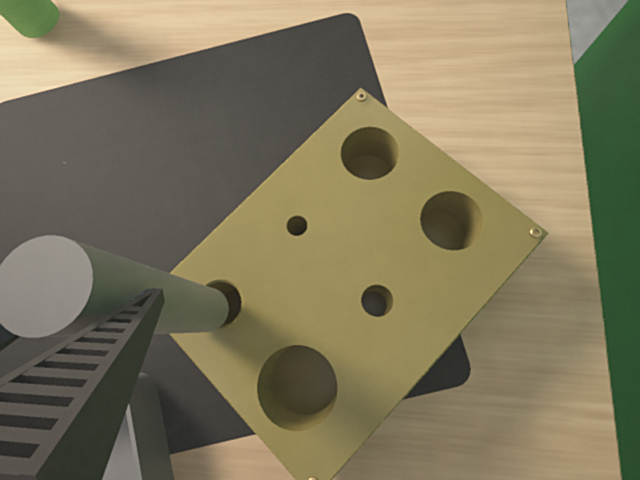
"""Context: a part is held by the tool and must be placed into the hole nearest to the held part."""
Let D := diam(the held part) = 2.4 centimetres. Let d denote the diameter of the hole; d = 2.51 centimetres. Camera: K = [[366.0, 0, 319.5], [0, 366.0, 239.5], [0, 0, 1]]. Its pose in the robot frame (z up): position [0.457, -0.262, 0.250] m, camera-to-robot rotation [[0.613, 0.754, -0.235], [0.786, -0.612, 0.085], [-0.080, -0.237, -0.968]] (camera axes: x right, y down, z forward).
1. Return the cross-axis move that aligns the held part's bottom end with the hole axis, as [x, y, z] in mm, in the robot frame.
[-0.3, 5.7, 0.0]
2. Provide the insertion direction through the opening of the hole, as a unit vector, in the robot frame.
[0.00, 0.00, -1.00]
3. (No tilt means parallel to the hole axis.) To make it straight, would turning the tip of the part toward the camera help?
Yes
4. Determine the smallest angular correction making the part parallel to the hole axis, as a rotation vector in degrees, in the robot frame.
[2, -2, 0]
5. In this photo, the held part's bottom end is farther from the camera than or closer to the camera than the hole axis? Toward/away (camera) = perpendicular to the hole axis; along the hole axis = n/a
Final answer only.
Farther
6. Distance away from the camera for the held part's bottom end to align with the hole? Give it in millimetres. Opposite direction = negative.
-3.6
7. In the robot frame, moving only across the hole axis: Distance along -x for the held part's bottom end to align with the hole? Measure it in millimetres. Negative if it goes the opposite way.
0.3
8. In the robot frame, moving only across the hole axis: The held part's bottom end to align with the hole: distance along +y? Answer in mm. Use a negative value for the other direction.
5.7
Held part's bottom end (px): (206, 309)
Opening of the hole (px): (219, 303)
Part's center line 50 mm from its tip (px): (166, 303)
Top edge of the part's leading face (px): (211, 288)
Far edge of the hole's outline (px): (198, 300)
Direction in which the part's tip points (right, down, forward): [0.03, 0.24, 0.97]
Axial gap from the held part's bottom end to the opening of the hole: 7.2 mm
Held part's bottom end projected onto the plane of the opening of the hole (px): (211, 310)
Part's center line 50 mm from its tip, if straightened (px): (160, 303)
